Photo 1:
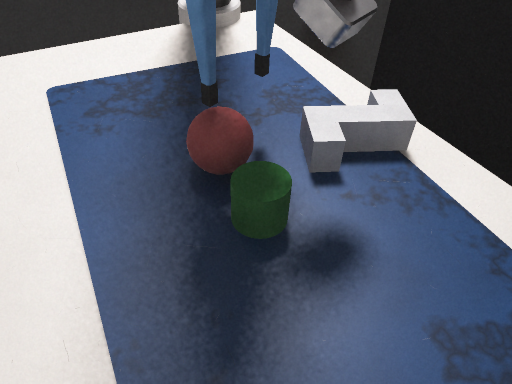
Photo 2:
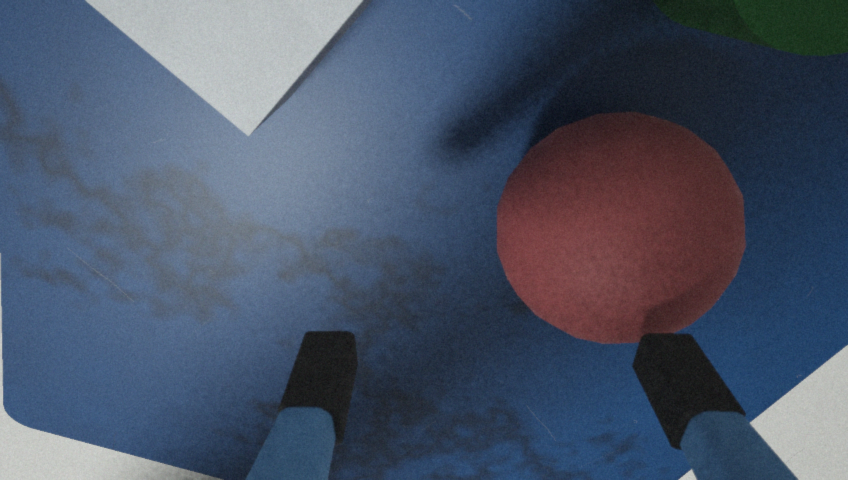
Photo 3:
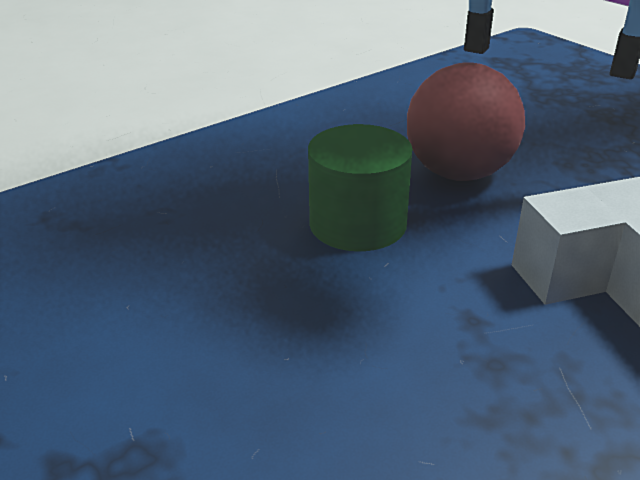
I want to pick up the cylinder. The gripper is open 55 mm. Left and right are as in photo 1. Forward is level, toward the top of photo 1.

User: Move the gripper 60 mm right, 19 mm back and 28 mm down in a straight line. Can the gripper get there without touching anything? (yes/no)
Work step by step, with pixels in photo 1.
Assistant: Path of the gripper's tip: [237, 87] to [307, 131]
Height above the table: 61 mm to 32 mm
After 13 mm, a finger hits the ball at [218, 110].
Answer: no
